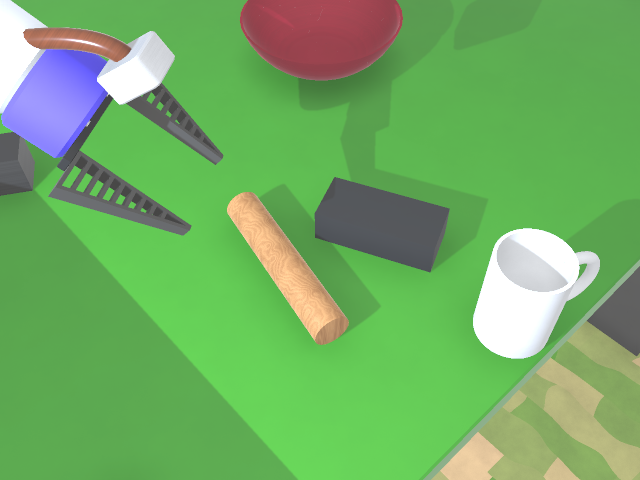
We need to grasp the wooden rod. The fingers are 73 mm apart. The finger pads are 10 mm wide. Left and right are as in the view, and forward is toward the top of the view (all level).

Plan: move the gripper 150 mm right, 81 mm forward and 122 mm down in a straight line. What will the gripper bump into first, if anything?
The block
